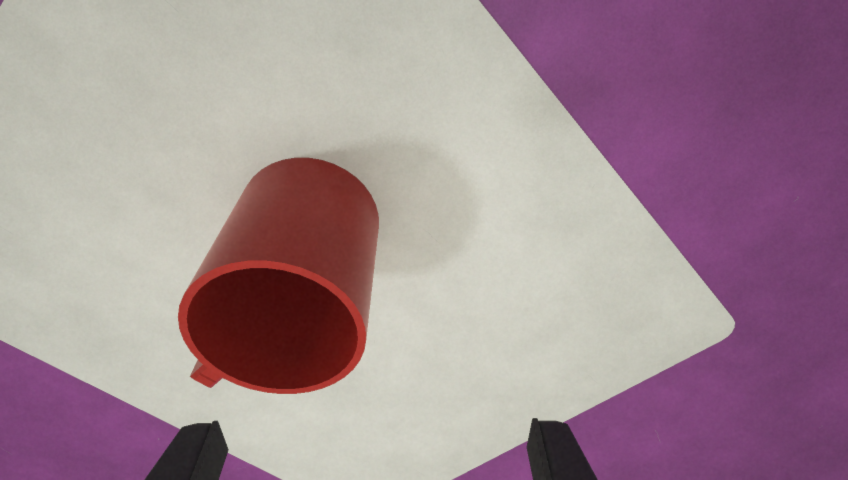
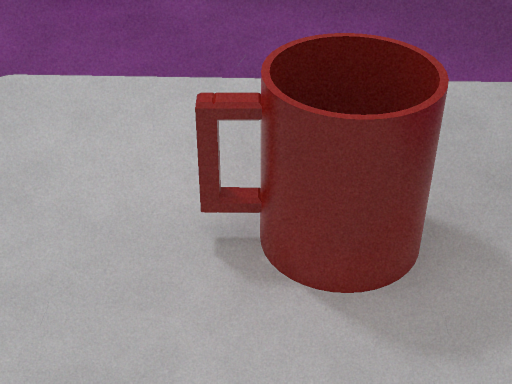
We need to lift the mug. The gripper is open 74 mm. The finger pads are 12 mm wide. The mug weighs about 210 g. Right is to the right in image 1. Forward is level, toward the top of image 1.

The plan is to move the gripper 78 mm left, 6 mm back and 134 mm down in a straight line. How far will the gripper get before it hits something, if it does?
About 130 mm
